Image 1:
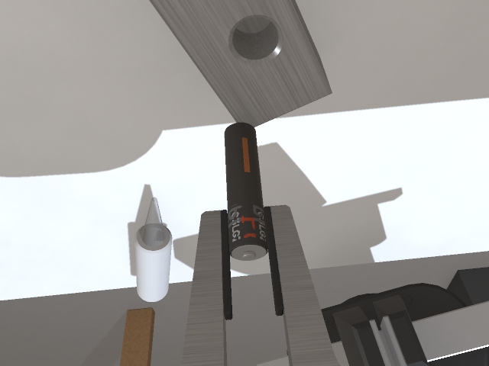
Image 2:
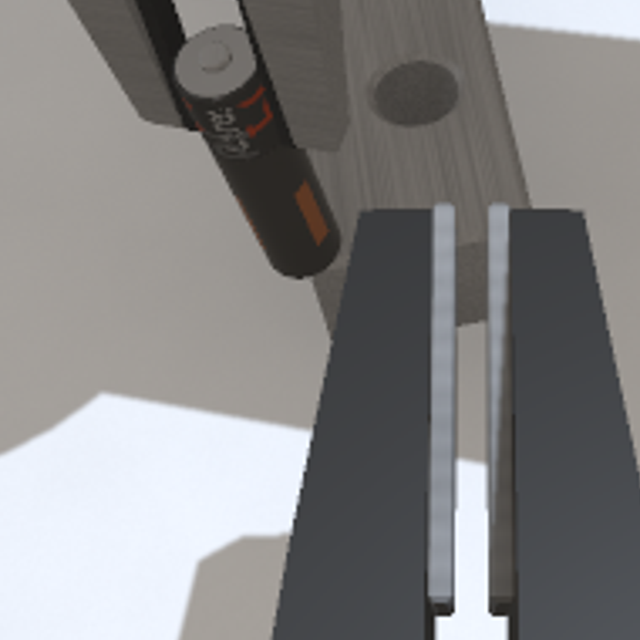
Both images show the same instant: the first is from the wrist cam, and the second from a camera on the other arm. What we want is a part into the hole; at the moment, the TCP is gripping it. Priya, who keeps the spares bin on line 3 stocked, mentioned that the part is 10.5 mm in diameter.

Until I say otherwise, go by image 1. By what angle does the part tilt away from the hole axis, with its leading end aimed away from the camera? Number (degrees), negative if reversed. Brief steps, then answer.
If it were straight, the part would be seen about 41° from end-on
It's seen about 48° from end-on
Its back end leans 48 - 41 = 7° farther from the camera, so its leading end points closer to the camera
Answer: -7
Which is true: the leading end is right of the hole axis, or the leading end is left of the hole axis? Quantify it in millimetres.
7.8 mm left
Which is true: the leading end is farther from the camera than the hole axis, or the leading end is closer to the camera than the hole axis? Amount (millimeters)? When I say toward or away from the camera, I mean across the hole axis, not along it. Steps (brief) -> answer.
Image 1: leading end at (240, 132), hole at (255, 41)
Image 2: leading end at (304, 245), hole at (415, 88)
Let g be the gap along the axis, d the offset away from image 1's camera, and s the offset to the right in image 1
s ≈ -7.8 mm
In image 1 it looks 27.3 mm out along the axis: 0.5 g + 0.87 d + 0.06 s = 27.3
In image 2 it looks -18.5 mm out along the axis: 0.66 g - 0.7 d - 0.28 s = -18.5
Solving: g = 1.6 mm, d = 31.0 mm
Answer: 31.0 mm farther
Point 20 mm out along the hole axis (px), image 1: (262, 83)
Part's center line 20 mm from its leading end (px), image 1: (243, 181)
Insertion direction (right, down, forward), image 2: [0.09, 0.68, 0.73]
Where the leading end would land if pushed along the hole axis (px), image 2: (306, 252)
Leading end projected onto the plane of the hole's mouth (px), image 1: (239, 129)
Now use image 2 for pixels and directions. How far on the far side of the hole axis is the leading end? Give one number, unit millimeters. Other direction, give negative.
-24.4
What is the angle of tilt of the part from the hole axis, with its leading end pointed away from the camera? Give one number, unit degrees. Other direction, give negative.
+5
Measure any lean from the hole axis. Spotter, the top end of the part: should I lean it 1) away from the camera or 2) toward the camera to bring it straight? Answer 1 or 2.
1
